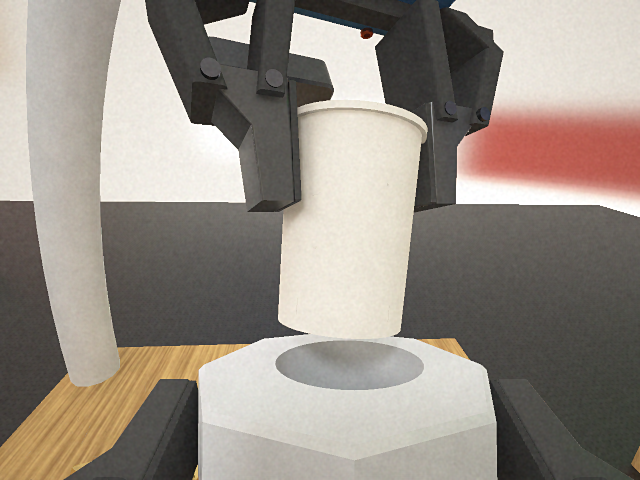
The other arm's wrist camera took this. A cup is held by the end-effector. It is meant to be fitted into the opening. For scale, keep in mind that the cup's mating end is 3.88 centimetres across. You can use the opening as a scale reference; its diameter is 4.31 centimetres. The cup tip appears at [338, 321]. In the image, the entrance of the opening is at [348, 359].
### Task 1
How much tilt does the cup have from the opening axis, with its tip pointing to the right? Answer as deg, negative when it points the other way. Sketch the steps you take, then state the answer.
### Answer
Tip at [338, 321]
50 mm back along its center line: [351, 166]
If it were straight, that would be at [338, 166]
The difference has a component of 12.5 px to the right
At about 3.09 px/mm, that's 12.5 / 3.09 = 4.0 mm
Its back end leans asin(4.0 / 50) = 5° that way, so its tip points to the left
So: -5
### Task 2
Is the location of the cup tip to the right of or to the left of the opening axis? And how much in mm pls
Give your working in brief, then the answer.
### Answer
Tip at [338, 321], opening at [348, 359]
Gap along the axis ≈ 9.7 mm
Pushed straight in, it lands at [338, 352]
Its miss has a component of 9.7 px to the left
Scale that way ≈ 3.25 px/mm
Offset = 9.7 / 3.25 = 3.0 mm
So: 3.0 mm left
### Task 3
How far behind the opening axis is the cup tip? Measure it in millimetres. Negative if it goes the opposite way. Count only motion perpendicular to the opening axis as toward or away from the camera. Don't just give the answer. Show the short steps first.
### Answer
Tip at [338, 321], opening at [348, 359]
Gap along the axis ≈ 9.7 mm
Pushed straight in, it lands at [338, 352]
Its miss has a component of 7.6 px away from the viewer
Scale that way ≈ 1.02 px/mm
Offset = 7.6 / 1.02 = 7.5 mm
So: 7.5
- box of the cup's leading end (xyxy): [278, 309, 400, 338]
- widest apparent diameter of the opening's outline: 148 px
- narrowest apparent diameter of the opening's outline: 49 px
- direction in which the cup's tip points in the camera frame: [-0.08, 1.00, -0.02]
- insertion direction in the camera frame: [0.00, 1.00, -0.03]
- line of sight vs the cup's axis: 78°
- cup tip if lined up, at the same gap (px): [348, 326]
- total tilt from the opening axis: 5°
